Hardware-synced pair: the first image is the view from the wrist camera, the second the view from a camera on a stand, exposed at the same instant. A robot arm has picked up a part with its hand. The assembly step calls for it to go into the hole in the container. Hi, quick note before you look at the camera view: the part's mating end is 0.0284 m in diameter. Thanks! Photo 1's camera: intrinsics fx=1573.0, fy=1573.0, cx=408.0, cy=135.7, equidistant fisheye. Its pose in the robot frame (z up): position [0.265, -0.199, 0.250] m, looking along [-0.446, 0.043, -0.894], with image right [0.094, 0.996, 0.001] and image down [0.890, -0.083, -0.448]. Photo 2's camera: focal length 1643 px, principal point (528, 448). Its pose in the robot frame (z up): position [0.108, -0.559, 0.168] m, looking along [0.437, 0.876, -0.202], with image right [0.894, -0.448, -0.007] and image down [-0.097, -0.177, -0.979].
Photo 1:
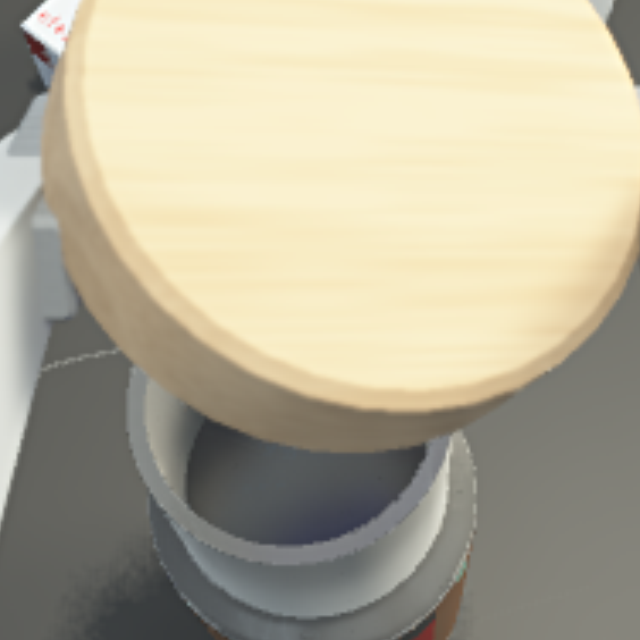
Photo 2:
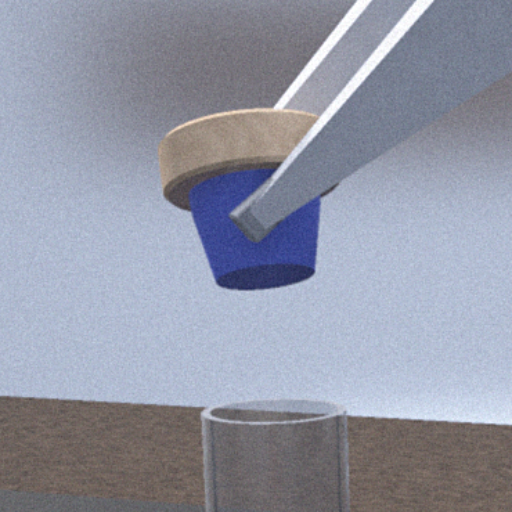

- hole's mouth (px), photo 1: (289, 403)
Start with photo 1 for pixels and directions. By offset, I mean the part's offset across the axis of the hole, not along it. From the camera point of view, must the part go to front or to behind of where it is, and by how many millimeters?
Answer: To front, 1.4 mm
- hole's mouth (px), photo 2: (274, 410)
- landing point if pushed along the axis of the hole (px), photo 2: (271, 411)
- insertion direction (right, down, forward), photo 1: [0.00, 0.45, 0.89]
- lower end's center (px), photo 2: (265, 277)
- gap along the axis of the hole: 30.2 mm
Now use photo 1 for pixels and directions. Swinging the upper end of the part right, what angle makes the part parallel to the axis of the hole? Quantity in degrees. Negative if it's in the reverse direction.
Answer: -20
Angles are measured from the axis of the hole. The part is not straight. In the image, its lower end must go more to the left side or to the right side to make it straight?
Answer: right
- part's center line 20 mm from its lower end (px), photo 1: (321, 179)
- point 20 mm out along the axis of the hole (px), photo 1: (273, 336)
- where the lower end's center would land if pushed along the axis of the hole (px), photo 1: (275, 392)
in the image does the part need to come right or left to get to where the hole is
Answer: right
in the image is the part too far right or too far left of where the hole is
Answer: too far left
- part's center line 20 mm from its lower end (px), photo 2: (254, 190)
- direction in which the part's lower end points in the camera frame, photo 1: [-0.35, 0.43, 0.83]
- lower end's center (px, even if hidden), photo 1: (246, 281)
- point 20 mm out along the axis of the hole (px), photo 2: (271, 322)
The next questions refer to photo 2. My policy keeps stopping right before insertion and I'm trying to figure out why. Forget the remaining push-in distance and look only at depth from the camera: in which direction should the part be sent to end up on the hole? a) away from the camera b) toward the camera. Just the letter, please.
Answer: a
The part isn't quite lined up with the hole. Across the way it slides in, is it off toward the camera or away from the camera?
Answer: toward
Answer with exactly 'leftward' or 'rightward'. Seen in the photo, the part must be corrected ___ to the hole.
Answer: rightward
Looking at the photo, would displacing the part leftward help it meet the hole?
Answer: No
